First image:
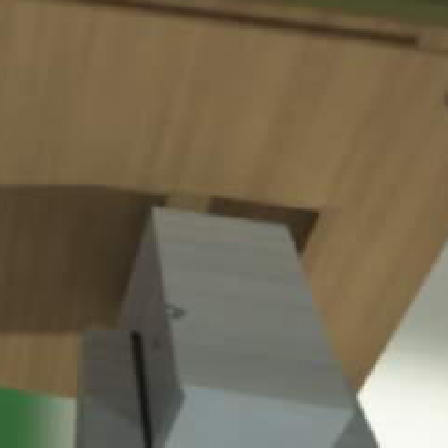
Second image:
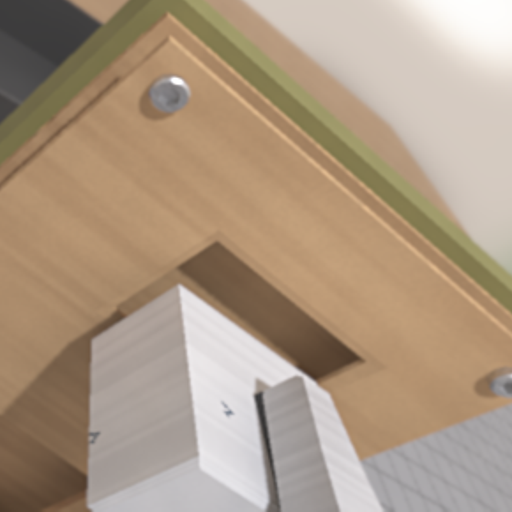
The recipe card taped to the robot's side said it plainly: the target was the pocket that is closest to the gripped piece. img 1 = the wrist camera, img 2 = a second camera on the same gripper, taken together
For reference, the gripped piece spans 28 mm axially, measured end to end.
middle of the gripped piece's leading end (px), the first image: [192, 279]
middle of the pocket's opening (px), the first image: [217, 281]
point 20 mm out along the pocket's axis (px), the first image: [248, 399]
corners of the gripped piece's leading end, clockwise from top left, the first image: [155, 207], [277, 224], [224, 343], [118, 326]
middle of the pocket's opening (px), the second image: [236, 338]
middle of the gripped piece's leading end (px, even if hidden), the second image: [201, 356]
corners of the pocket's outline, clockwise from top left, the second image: [112, 312], [217, 244], [368, 366], [253, 418]
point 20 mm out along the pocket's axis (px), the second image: [255, 452]
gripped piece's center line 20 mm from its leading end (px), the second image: [218, 478]
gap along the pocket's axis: 2.9 mm
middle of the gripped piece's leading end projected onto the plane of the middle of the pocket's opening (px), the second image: [200, 342]
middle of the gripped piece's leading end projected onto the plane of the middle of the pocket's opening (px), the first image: [189, 265]
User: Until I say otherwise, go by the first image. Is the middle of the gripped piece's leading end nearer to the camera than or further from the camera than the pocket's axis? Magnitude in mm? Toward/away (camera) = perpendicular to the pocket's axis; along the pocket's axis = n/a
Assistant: nearer, 4.8 mm
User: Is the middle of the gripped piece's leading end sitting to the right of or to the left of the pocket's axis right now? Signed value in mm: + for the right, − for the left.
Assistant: -3.9
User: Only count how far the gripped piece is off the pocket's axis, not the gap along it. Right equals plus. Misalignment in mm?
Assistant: -3.9 mm
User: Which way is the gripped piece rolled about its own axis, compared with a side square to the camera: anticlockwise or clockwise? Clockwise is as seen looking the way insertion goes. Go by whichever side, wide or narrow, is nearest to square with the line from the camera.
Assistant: clockwise
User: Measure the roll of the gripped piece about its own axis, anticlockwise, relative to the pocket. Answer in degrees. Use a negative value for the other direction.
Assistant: 0
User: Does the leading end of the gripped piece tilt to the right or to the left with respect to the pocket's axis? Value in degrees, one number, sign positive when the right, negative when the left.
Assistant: +1
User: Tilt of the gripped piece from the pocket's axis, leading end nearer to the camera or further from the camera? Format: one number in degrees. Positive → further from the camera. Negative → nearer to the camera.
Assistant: -3
